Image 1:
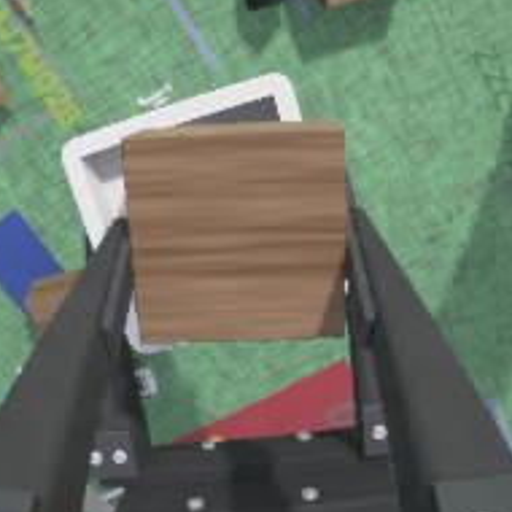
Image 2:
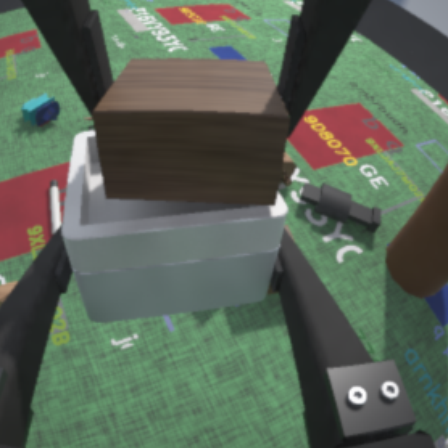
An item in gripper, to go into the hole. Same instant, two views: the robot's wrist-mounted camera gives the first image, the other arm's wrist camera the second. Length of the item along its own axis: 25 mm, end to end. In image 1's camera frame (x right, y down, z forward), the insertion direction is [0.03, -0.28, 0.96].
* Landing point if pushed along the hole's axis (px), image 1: (241, 213)
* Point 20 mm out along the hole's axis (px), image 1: (198, 241)
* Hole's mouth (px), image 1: (205, 221)
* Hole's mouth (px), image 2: (164, 164)
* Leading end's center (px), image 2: (194, 158)

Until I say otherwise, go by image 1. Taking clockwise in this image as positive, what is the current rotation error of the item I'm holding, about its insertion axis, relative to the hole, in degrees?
+15°

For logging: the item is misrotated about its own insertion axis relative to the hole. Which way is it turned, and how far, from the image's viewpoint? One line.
clockwise 15 degrees
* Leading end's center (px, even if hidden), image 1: (241, 214)
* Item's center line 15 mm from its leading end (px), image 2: (194, 113)

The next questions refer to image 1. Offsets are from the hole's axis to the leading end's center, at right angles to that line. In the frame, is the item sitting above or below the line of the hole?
Above
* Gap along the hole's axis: 1.4 mm
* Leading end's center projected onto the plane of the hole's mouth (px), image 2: (194, 162)
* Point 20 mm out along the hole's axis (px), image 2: (162, 103)
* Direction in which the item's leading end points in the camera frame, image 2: [0.03, 0.73, 0.68]
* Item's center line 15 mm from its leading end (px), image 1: (238, 229)
